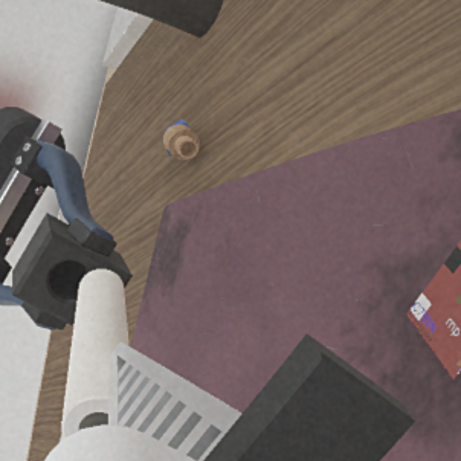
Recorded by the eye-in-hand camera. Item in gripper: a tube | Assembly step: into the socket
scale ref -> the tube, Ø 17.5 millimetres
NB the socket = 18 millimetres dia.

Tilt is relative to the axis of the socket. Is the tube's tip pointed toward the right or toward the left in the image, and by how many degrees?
Toward the right, 7°
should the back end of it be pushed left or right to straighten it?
right
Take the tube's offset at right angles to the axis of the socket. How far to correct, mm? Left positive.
11 mm
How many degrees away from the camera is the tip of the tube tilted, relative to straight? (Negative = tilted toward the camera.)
3°
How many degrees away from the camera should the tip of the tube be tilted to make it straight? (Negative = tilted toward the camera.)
-3°
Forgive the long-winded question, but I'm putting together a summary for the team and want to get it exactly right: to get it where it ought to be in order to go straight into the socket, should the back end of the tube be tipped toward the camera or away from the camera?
Away
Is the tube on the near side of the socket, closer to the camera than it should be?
Yes
